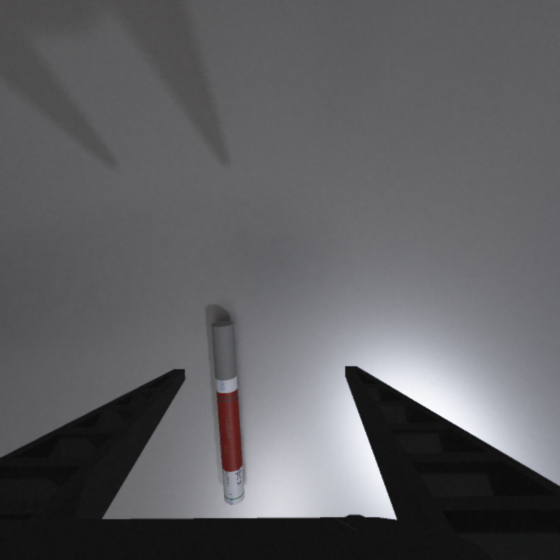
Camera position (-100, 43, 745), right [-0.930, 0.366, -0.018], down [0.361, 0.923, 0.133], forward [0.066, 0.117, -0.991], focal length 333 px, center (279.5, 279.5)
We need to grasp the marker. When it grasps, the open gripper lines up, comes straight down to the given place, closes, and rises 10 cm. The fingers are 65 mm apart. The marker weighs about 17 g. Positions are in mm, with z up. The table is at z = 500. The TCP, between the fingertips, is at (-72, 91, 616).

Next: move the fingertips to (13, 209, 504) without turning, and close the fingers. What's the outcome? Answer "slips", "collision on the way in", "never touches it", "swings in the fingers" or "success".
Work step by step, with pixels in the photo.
Open fingertips: (189, 483) and (270, 482)
Their height above the table: 4 mm
Way in: clear.
The fingers overlap it by 12 mm from their tips.
Width at the pads: 15 mm
Once gripped, the pads press on it head-on.
Weight: about 17 g
Center of mass: (228, 413), 62 mm horizontally from the middle of where it's gripped
The pads can hold that.
Answer: success

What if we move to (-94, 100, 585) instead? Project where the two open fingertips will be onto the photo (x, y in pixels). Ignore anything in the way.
(251, 349) and (383, 347)

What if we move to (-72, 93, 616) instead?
(186, 377) and (346, 374)

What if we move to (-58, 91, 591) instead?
(175, 362) and (309, 359)

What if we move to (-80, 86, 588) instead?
(212, 334) and (346, 331)
